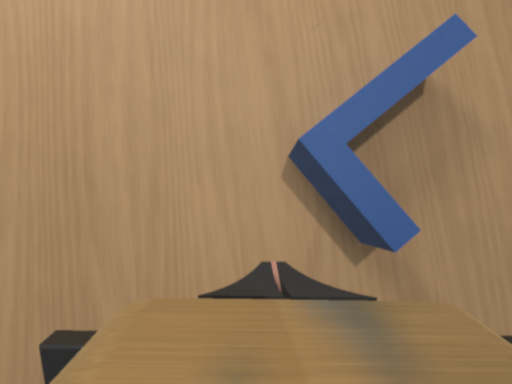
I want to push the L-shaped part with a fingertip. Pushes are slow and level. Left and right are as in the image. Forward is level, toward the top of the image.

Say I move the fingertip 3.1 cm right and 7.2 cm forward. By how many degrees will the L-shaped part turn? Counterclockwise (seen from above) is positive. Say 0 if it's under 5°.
-11
